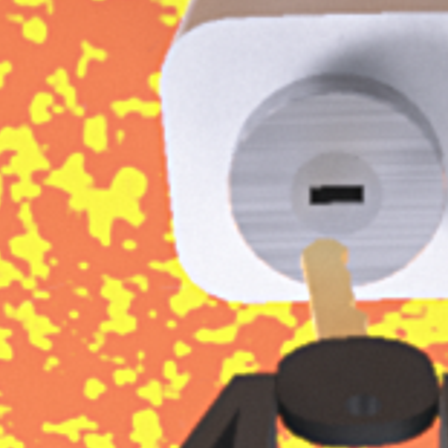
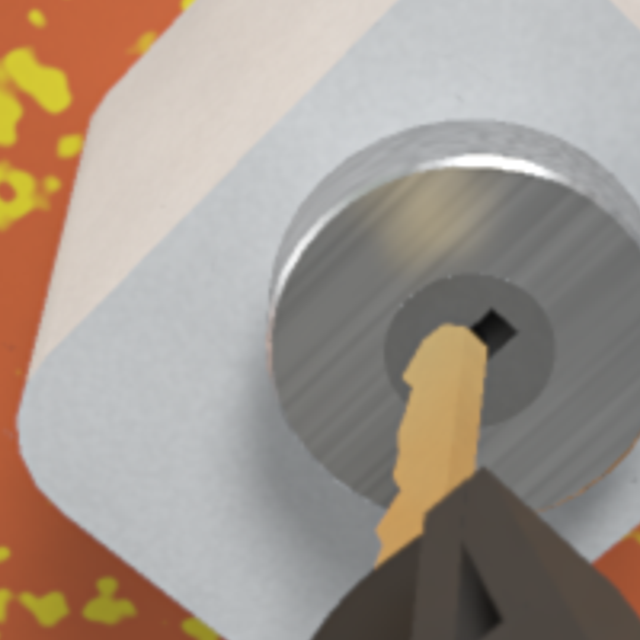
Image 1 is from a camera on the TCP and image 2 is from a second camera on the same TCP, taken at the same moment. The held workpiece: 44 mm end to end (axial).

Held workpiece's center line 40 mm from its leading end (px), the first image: (362, 412)
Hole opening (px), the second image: (469, 352)
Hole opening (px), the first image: (336, 194)
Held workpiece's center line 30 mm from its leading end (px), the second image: (410, 600)
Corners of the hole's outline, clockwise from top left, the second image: (420, 372), (492, 307), (519, 331), (447, 396)
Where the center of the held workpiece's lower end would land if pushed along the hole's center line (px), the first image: (326, 223)
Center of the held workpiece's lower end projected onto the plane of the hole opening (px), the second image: (442, 300)
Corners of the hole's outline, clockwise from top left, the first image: (308, 185), (363, 184), (364, 203), (309, 204)
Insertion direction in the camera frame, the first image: [0.00, -0.60, 0.80]
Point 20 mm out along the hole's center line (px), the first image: (334, 262)
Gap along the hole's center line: 6.7 mm
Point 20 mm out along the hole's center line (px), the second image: (478, 489)
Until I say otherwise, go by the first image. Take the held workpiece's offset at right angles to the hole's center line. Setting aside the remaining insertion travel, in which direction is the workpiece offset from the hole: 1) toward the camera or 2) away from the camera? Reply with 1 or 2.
2
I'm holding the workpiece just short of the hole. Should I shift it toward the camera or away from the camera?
I should shift it toward the camera.
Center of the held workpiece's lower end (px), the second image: (444, 342)
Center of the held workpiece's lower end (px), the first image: (325, 245)
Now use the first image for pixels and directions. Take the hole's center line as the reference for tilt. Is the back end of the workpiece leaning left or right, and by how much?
Right, 7.0°
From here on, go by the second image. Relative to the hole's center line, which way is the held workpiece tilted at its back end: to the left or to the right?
Left
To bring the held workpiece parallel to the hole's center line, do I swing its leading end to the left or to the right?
Left
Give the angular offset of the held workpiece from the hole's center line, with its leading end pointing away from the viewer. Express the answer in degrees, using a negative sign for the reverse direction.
-4.5
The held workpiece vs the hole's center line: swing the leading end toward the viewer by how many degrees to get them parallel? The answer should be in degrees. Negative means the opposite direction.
-4.5
